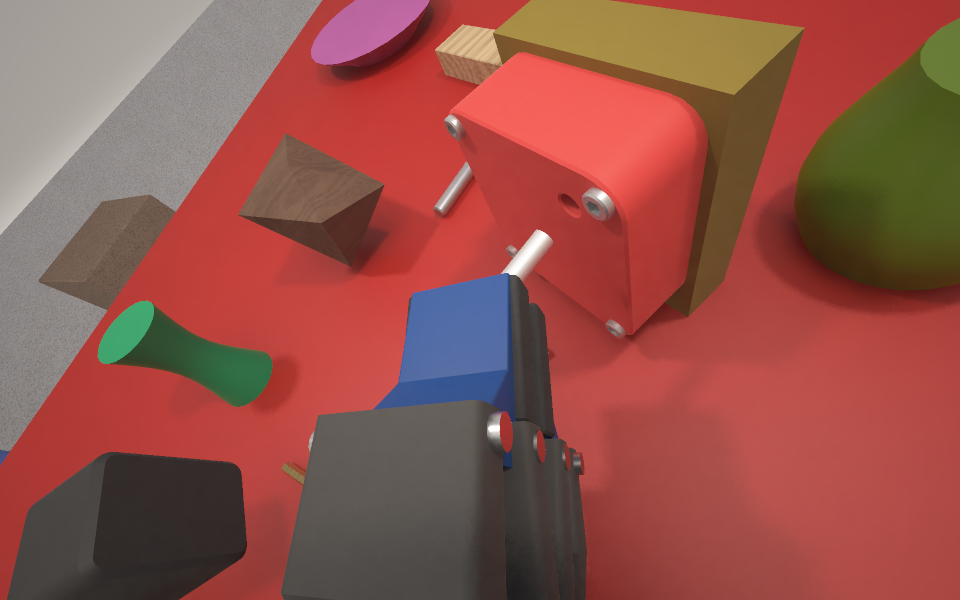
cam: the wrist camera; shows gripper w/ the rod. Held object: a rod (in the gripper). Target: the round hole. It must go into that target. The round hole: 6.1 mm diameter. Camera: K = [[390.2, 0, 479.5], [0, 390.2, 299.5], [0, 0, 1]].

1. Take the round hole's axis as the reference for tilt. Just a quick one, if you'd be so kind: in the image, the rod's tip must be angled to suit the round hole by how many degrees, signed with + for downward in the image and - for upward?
+8°
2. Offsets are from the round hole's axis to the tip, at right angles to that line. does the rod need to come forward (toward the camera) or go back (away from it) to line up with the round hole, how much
back, 2 mm
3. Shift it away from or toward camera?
Away
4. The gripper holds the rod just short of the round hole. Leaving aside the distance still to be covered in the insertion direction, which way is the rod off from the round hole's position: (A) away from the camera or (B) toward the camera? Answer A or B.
B
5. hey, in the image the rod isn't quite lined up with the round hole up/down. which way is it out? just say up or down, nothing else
down
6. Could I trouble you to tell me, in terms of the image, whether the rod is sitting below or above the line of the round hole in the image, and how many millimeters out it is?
Below, 1 mm
